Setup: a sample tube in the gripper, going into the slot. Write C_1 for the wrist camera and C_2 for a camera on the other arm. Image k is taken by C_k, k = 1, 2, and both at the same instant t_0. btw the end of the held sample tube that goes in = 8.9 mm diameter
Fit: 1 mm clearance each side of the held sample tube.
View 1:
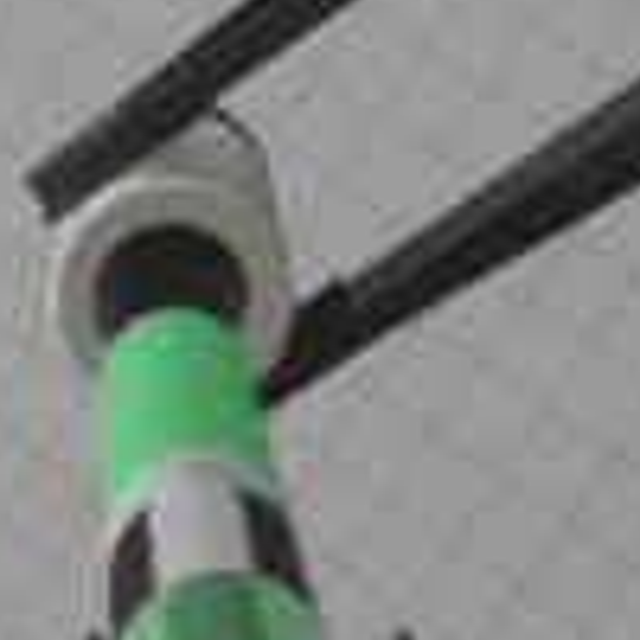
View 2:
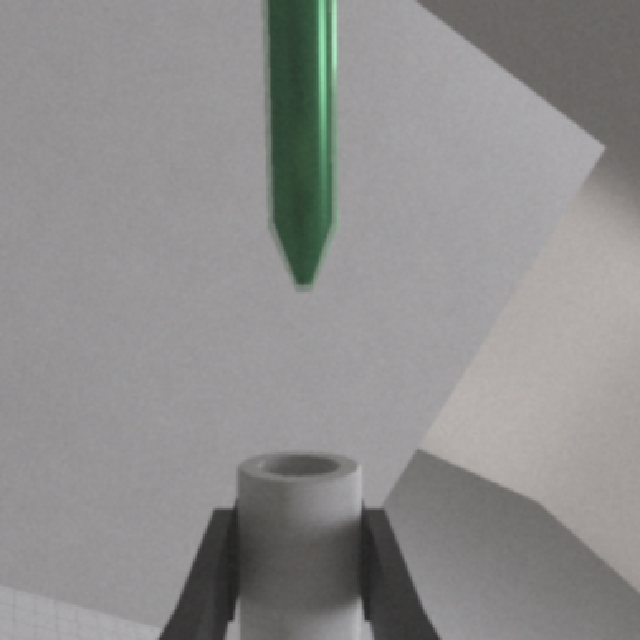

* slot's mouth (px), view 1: (172, 300)
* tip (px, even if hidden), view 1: (171, 357)
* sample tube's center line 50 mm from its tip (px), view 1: (206, 572)
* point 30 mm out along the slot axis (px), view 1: (172, 391)
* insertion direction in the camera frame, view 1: [-0.05, -0.17, 0.99]
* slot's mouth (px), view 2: (299, 465)
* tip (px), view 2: (304, 290)
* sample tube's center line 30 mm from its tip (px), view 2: (299, 45)
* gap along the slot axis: 2.35 cm
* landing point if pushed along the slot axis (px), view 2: (303, 465)
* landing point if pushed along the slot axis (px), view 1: (171, 290)
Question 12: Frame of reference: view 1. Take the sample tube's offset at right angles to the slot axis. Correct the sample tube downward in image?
Yes
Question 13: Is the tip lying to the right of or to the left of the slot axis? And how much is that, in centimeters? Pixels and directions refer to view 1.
left, 0.01 cm
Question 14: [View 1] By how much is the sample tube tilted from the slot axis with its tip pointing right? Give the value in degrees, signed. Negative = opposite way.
-2
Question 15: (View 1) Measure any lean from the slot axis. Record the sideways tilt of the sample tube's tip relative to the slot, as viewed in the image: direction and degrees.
Left, 2°
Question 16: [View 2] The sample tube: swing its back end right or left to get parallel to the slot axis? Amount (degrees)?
right, 1°
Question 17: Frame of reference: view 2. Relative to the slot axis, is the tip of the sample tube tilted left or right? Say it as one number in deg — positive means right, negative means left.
+1
